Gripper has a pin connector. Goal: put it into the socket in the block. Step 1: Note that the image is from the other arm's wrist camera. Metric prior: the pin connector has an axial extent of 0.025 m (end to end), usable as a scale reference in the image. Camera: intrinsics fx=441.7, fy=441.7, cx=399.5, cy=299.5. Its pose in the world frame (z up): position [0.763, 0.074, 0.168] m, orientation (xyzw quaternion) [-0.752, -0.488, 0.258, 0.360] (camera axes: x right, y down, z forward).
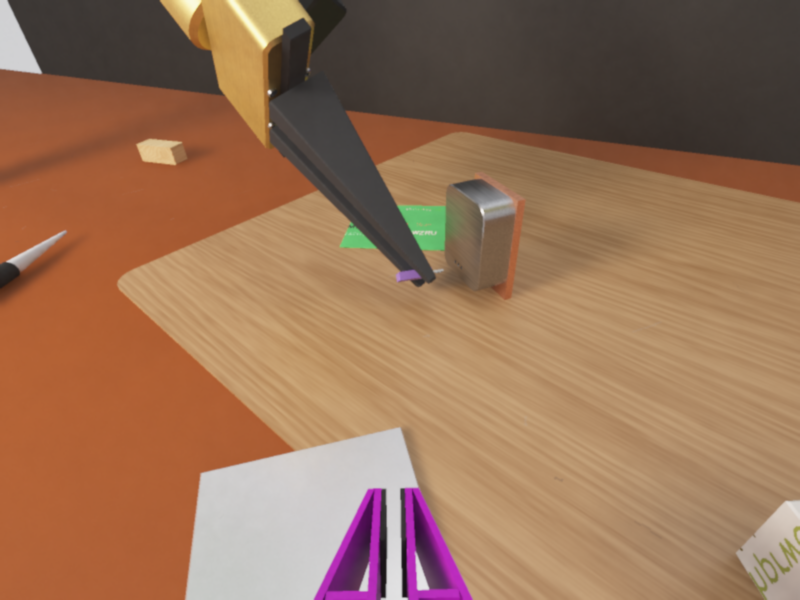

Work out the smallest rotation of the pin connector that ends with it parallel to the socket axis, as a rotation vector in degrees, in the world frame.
[0, 0, 12]
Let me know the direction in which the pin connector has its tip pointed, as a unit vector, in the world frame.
[0.20, 0.98, 0.01]
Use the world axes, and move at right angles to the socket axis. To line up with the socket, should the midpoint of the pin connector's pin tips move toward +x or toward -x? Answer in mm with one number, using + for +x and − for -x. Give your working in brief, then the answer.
Move toward the bottom of the picture ≈ -1.1 mm, along [0.60, 0.00, -0.80]
Move further from the camera ≈ 3.0 mm, along [-0.80, 0.00, -0.60]
x: -1.1 × 0.6 + 3.0 × -0.8 = -3.1 mm
Final answer: -3.1
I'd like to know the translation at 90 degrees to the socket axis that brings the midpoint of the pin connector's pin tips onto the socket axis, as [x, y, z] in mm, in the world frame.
[-3.1, 0.0, -0.9]
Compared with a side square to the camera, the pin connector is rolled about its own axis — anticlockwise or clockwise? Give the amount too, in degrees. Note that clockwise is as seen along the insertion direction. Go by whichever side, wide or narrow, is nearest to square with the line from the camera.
Unclear from this view: probably between 1° clockwise and 32° anticlockwise. I'd look again from closer, or from another side.
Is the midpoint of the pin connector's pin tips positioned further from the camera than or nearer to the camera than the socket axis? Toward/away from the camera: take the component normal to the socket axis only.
Nearer
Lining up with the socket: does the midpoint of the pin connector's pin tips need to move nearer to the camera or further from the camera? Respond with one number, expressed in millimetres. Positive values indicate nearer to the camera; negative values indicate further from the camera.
-3.0
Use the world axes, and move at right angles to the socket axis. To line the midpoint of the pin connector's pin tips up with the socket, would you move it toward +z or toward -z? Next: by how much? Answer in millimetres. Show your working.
Move toward the bottom of the picture ≈ -1.1 mm, along [0.60, 0.00, -0.80]
Move further from the camera ≈ 3.0 mm, along [-0.80, 0.00, -0.60]
z: -1.1 × -0.8 + 3.0 × -0.6 = -0.9 mm
Final answer: -z, 0.9 mm
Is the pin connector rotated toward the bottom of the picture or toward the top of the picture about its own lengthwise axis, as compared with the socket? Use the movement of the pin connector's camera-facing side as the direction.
Up
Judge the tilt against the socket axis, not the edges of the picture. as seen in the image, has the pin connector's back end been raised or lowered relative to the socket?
it's been raised.
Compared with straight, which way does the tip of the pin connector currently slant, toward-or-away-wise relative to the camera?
Toward the camera
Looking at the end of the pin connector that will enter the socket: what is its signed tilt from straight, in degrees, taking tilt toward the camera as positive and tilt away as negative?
10°
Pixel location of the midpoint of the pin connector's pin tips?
(441, 270)
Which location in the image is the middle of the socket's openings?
(458, 264)
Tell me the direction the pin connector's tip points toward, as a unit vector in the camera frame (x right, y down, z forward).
[0.98, -0.16, 0.13]
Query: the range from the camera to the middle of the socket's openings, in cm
25.7 cm
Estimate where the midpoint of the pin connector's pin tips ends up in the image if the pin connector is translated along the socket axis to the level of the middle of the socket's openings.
(460, 265)
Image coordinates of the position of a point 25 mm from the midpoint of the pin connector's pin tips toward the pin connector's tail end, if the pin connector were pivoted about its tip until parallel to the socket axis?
(400, 282)
